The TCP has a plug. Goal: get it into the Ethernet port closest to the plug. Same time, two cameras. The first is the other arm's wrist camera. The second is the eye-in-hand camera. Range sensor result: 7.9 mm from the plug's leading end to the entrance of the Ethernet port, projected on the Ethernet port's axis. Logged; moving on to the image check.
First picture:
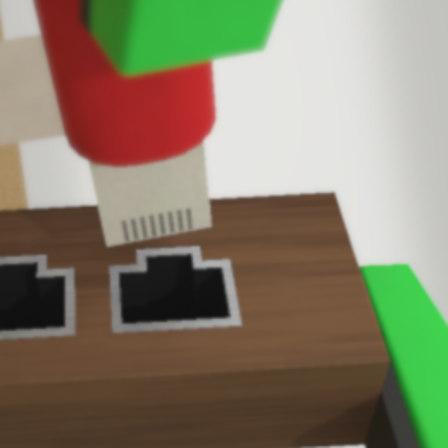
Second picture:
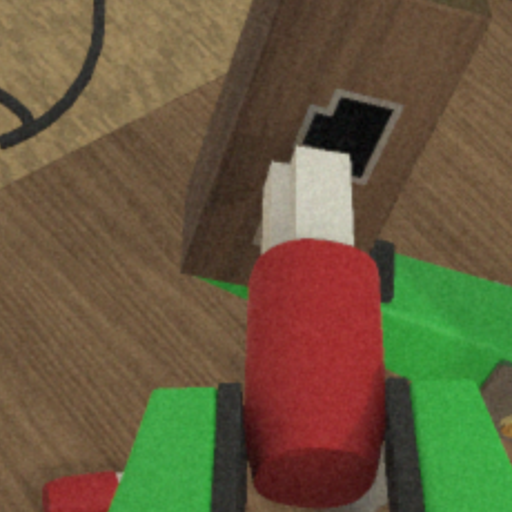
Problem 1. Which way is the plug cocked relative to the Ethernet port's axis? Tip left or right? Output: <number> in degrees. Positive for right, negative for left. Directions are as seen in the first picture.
5.7

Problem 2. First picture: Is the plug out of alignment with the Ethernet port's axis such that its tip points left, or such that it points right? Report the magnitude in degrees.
5.7 degrees right

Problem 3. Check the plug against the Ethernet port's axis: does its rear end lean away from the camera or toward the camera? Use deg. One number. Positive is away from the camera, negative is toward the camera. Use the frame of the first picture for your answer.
-1.0

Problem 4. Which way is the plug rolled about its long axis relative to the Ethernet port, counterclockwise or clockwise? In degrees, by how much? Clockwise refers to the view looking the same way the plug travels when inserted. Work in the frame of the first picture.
5.0 degrees counterclockwise

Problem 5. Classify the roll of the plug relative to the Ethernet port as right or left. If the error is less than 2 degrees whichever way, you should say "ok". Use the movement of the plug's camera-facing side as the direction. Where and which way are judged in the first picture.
right

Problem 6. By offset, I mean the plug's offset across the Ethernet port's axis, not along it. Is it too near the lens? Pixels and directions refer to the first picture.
No

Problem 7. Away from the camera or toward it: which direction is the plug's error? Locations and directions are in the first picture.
Away from the camera.
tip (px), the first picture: x=154, y=215
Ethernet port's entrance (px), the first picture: x=173, y=294
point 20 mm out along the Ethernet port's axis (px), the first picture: x=175, y=170
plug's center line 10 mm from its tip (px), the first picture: x=144, y=152
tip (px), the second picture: x=311, y=180
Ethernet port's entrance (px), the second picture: x=351, y=138
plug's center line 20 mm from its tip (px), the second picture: x=313, y=314
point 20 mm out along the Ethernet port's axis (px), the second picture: x=361, y=250
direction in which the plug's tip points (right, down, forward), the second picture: [0.00, -0.73, 0.68]
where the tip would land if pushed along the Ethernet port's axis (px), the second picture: x=309, y=139
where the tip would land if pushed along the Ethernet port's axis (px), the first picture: x=154, y=260

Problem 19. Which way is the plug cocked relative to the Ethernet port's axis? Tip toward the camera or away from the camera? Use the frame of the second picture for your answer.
toward

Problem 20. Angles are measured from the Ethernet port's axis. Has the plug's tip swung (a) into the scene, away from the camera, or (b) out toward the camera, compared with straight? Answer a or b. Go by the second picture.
b
